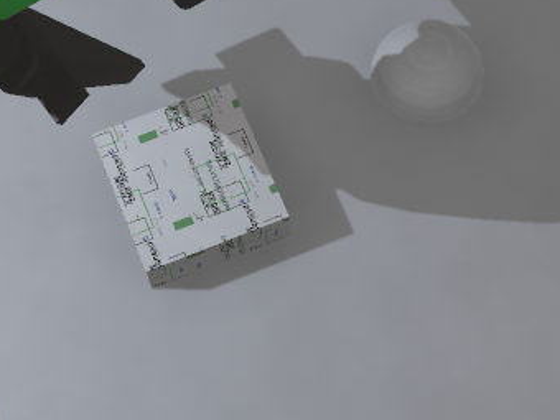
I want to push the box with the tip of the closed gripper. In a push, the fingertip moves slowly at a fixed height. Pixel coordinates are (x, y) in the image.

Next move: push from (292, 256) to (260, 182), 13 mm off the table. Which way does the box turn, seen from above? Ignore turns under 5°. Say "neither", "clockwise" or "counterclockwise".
counterclockwise
